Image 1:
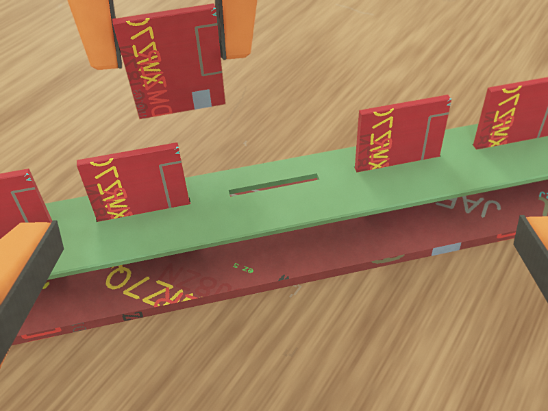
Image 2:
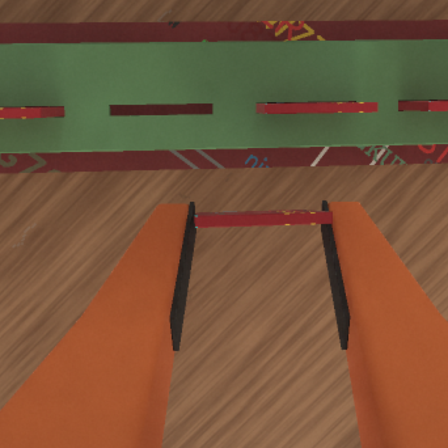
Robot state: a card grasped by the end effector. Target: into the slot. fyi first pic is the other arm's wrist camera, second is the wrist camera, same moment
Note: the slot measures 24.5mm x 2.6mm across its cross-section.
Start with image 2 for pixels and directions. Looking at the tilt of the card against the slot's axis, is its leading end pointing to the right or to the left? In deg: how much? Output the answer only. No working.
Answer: 0°

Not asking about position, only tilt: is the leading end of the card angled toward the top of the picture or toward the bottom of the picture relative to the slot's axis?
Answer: down

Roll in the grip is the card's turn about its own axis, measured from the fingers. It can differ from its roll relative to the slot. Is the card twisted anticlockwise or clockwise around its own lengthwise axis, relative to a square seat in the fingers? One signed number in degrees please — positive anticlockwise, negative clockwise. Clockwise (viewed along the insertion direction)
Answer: 1

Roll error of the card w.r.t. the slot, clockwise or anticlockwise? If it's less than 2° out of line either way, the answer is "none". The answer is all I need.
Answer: none

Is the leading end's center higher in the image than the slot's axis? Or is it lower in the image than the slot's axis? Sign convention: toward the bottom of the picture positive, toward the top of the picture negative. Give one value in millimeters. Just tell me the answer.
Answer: 23.7
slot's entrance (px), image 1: [274, 184]
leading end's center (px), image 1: [182, 109]
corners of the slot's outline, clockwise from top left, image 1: [228, 190], [316, 173], [319, 179], [230, 196]
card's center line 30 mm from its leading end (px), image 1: [165, 20]
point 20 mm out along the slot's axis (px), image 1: [270, 125]
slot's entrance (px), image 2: [161, 109]
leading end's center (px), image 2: [250, 215]
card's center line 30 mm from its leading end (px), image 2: [263, 219]
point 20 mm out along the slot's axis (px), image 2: [153, 111]
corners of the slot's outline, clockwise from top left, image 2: [109, 105], [212, 103], [212, 114], [109, 116]
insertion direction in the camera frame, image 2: [-0.07, -0.15, 0.99]
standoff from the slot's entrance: 11.8 mm
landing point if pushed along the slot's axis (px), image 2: [246, 206]
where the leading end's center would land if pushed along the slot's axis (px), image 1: [188, 142]
